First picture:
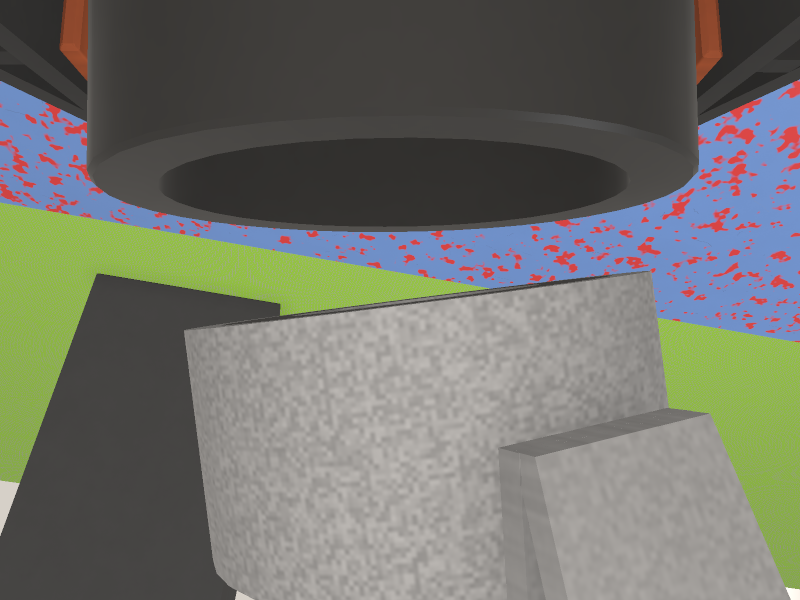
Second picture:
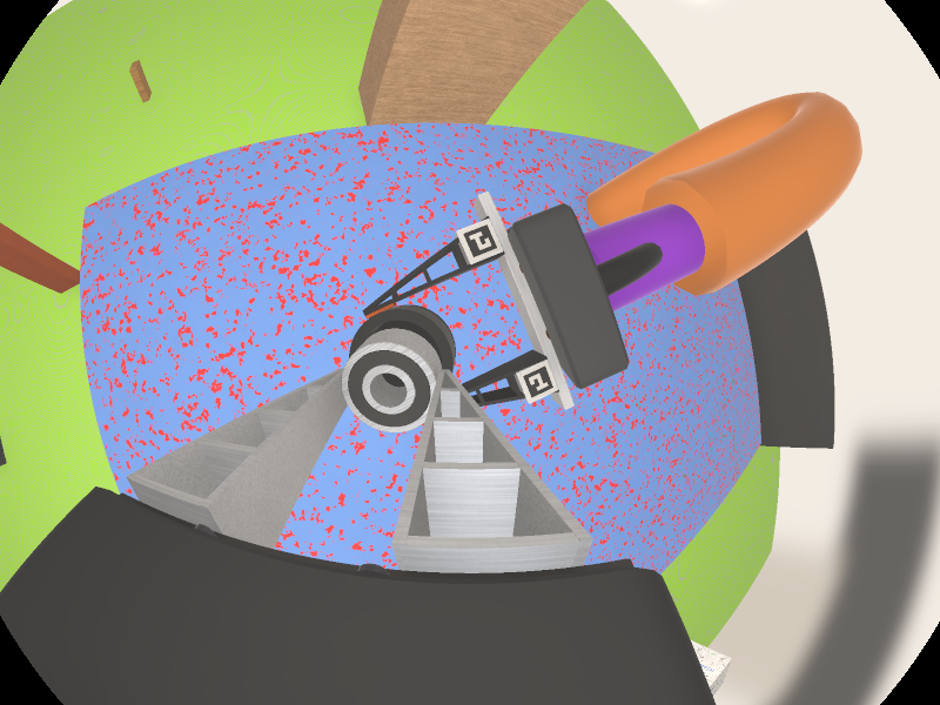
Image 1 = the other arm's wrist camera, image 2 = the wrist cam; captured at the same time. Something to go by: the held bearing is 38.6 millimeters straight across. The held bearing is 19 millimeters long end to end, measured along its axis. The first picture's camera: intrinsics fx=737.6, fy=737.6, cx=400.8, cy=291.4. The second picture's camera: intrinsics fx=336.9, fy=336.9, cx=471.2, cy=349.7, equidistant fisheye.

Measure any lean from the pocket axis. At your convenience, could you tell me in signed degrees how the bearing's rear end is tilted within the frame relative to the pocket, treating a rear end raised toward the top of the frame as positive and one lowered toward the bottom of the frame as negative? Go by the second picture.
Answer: -7°

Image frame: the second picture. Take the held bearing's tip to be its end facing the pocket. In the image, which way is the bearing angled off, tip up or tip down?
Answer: Tip up

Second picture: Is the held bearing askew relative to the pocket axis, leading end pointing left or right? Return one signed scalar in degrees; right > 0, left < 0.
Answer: 0

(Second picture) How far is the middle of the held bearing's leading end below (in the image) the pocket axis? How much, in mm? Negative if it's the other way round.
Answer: 1.4

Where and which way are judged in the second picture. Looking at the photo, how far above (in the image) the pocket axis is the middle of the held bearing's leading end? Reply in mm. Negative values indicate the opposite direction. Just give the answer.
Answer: -1.4
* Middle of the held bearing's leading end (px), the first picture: (416, 299)
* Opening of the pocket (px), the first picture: (394, 195)
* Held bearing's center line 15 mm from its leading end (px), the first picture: (438, 473)
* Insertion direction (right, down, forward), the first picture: [-0.01, -1.00, 0.05]
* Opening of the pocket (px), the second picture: (399, 363)
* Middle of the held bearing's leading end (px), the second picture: (397, 371)
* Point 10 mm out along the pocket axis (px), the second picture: (394, 369)
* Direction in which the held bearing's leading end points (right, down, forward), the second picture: [0.00, -0.33, 0.94]
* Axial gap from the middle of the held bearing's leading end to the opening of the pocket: 9.2 mm
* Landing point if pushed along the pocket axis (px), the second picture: (402, 366)
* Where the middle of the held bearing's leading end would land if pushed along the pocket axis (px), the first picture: (414, 194)
